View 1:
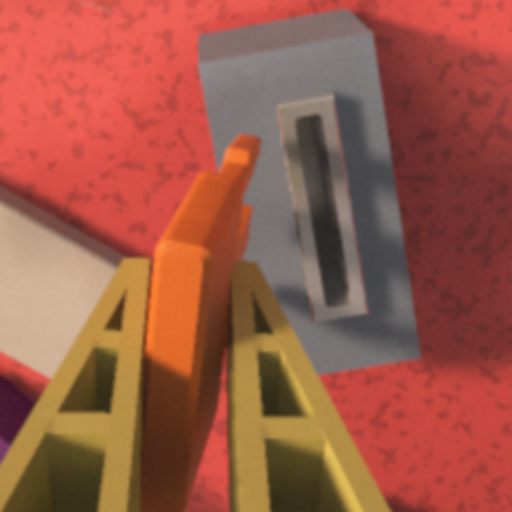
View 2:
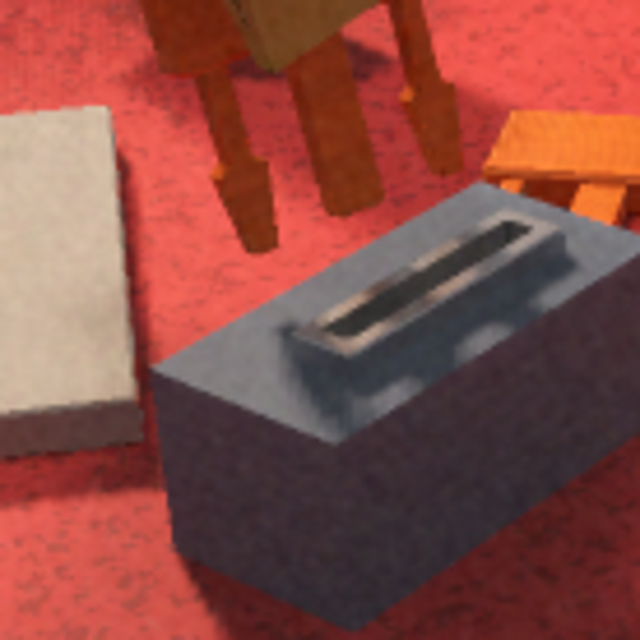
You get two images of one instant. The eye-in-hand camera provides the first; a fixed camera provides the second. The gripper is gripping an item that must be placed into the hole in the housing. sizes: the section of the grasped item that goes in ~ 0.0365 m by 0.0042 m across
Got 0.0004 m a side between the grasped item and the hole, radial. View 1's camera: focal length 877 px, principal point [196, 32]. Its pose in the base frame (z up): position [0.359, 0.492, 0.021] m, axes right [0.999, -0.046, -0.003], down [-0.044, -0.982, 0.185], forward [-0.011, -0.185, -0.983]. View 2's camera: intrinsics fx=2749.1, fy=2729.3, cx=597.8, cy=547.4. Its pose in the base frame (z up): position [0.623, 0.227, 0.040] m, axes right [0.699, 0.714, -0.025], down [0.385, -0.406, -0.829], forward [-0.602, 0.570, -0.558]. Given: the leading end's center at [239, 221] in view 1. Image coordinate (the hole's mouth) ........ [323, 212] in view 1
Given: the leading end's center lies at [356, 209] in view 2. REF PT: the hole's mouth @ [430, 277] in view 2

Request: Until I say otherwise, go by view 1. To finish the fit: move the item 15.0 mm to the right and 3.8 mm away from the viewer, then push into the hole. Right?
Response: Not yet. Swing the item's rear end 13 degrees to the right, pivoting on its leading end. Turn it 16 degrees anticlockwise, as seen from its rear end. Then make that move, and push it straight in.
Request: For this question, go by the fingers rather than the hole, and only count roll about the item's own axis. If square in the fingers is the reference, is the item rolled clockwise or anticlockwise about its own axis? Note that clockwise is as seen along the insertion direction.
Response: Clockwise
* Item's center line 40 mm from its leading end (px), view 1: [185, 352]
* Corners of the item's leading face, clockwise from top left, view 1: [238, 133], [261, 137], [240, 305], [218, 300]
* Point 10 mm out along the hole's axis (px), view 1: [331, 235]
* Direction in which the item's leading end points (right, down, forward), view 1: [0.23, -0.24, 0.94]
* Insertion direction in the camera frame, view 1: [0.00, -0.18, 0.98]
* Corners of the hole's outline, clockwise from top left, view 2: [319, 329], [507, 218], [536, 228], [348, 340]
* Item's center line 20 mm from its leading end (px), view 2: [317, 66]
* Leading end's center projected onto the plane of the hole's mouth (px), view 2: [358, 237]
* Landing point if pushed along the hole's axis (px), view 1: [238, 212]
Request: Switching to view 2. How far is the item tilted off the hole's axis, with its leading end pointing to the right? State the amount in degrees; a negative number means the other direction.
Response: 10
